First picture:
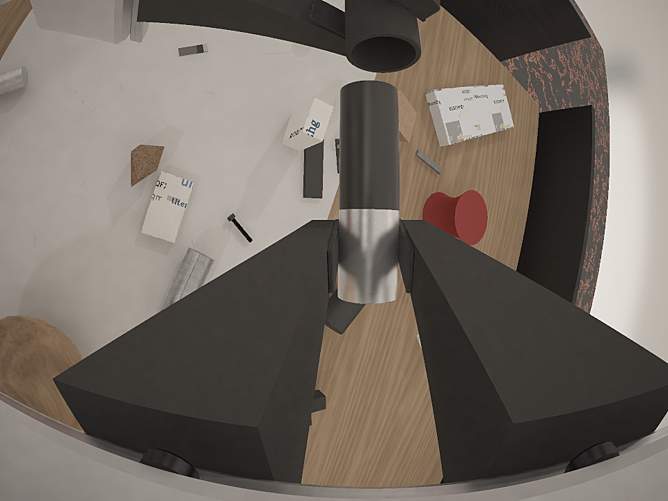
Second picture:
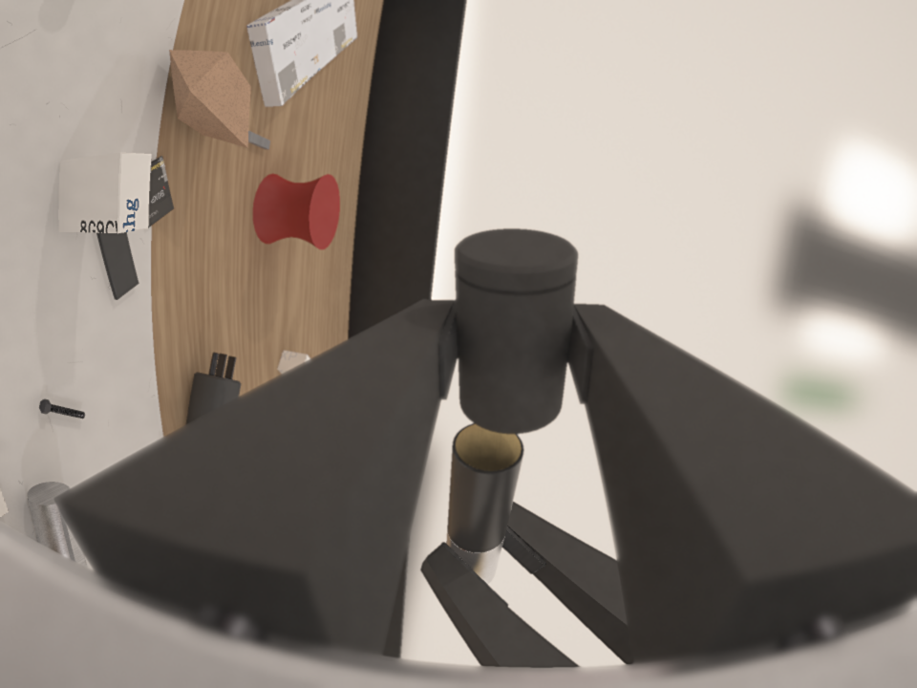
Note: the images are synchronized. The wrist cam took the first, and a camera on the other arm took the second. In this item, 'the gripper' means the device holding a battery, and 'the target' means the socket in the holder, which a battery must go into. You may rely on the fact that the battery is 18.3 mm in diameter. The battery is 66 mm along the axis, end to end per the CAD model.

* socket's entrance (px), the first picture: (383, 54)
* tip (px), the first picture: (368, 91)
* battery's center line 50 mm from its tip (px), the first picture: (368, 249)
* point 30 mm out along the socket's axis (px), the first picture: (388, 138)
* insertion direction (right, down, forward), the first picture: [0.00, -1.00, 0.01]
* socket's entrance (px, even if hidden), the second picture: (510, 400)
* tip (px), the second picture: (488, 445)
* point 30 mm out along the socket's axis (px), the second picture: (506, 483)
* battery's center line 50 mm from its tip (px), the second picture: (473, 546)
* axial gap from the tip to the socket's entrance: 12.6 mm
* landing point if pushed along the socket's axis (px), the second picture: (489, 406)
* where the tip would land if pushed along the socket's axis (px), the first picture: (367, 58)
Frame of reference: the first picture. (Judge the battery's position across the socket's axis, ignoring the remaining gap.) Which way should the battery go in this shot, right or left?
It should go right.
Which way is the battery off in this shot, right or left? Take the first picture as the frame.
It's off to the left.
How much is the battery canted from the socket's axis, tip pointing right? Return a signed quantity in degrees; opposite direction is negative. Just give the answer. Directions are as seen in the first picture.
1
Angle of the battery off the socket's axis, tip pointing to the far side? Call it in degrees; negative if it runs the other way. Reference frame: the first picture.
-5
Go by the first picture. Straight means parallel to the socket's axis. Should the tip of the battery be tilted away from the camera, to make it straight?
Yes
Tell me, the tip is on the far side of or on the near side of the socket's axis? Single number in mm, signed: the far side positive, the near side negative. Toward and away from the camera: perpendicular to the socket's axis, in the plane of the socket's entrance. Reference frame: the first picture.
2.2
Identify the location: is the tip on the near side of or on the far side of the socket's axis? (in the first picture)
far side
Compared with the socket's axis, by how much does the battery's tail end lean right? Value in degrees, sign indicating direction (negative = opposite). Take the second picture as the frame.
-5
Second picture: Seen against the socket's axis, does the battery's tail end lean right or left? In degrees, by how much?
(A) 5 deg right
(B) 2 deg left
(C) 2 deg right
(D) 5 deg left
D
